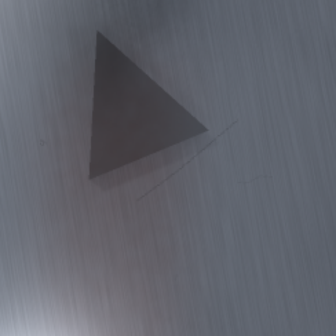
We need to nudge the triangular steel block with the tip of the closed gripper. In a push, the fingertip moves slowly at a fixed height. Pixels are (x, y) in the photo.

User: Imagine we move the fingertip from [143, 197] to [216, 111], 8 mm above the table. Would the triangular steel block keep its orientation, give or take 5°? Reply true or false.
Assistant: false
